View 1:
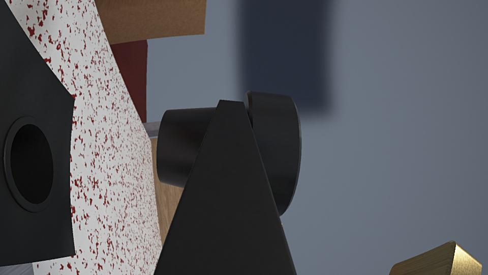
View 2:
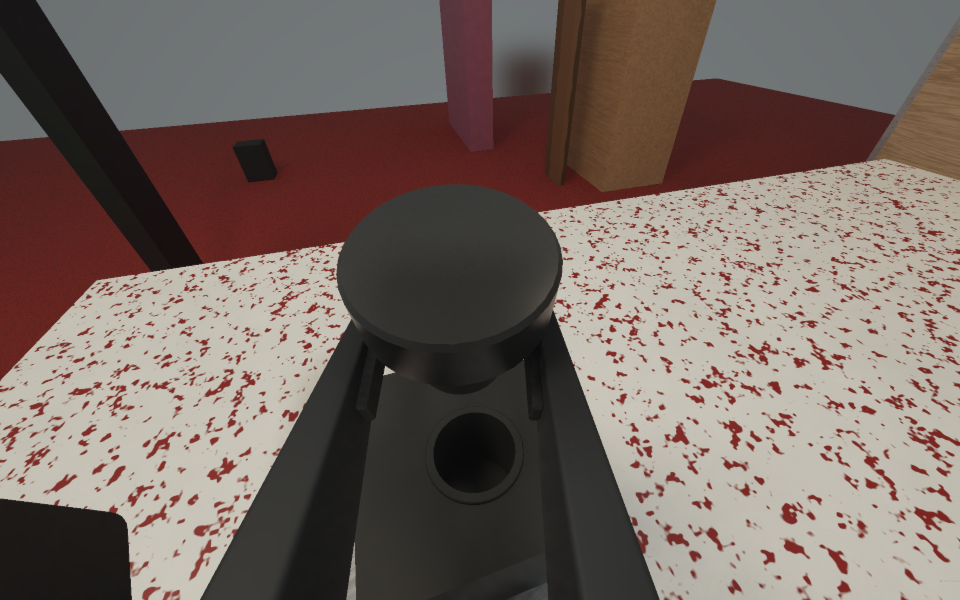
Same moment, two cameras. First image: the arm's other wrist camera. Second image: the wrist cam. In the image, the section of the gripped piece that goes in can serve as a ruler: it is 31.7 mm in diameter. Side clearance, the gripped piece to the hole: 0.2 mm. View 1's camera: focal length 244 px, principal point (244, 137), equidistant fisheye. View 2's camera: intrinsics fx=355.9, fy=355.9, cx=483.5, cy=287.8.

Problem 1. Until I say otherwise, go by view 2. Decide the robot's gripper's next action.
Tilt the gripped piece's tail end 13.2 degrees away from the viewer, pivoting on its leading end. Move the gripped piece 0.0013 m to the right. Then push it straight in.
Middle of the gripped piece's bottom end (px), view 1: (165, 146)
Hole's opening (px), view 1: (34, 163)
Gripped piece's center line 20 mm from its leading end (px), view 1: (220, 151)
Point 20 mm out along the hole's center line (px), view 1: (73, 159)
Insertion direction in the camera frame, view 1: [-0.97, 0.11, -0.23]
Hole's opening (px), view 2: (474, 449)
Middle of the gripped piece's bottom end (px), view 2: (461, 351)
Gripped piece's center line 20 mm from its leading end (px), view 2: (457, 312)
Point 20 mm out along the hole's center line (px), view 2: (471, 421)
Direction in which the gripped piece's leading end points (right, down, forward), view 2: [0.00, 0.61, 0.79]
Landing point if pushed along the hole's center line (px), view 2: (471, 448)
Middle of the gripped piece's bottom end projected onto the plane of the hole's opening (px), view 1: (32, 161)
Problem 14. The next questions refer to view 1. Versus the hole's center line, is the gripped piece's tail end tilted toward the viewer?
Yes
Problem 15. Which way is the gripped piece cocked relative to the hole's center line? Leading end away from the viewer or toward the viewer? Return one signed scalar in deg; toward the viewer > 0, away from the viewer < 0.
-6.6
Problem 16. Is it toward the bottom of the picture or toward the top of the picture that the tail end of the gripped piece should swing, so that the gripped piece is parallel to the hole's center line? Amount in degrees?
11.5 degrees up
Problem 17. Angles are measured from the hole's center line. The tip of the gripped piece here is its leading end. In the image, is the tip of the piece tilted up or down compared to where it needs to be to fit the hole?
up
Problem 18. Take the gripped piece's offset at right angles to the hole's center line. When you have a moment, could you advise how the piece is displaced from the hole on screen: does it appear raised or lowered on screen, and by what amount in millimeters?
Raised, 0.9 mm
